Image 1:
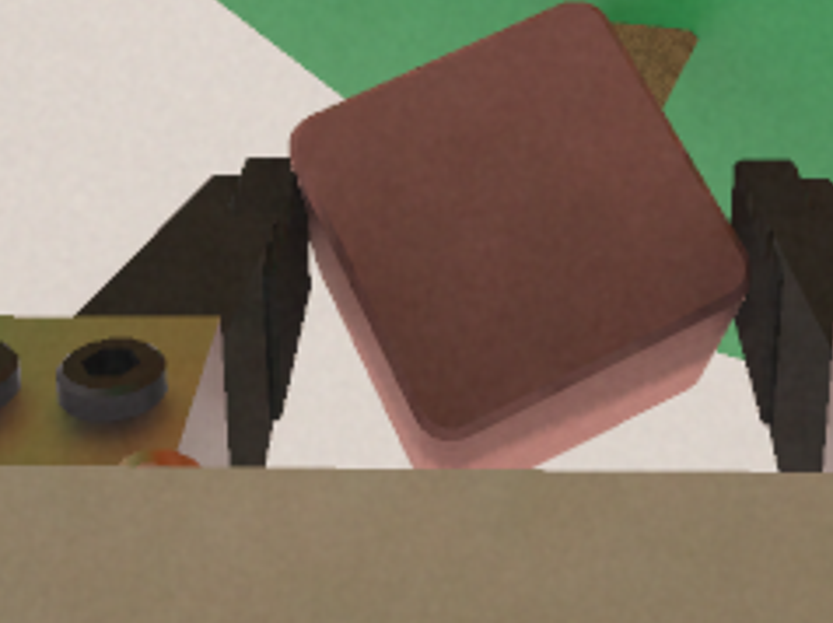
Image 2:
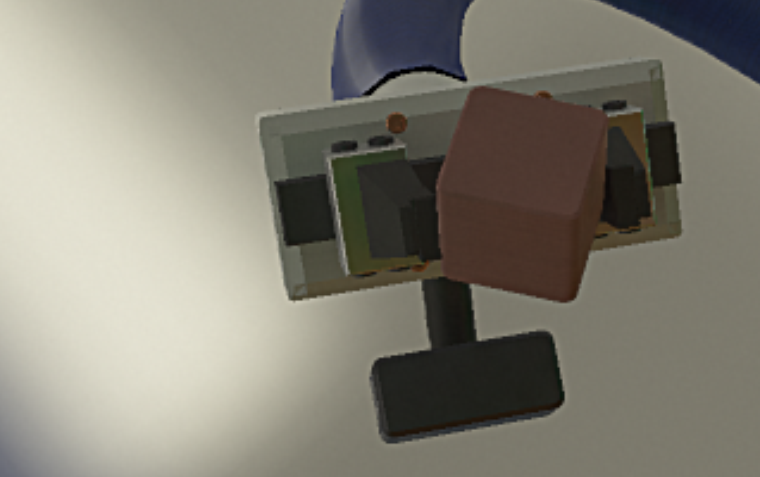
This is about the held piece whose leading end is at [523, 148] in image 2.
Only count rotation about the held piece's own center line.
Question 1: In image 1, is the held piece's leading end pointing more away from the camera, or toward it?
away
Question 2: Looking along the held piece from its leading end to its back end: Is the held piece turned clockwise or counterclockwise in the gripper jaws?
clockwise
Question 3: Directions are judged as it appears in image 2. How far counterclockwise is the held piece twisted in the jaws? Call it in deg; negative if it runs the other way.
-27
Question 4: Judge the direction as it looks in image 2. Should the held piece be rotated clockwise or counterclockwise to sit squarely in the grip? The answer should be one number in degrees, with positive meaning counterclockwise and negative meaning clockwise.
27
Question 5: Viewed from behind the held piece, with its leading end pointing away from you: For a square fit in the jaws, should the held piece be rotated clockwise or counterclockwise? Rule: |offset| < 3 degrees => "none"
clockwise
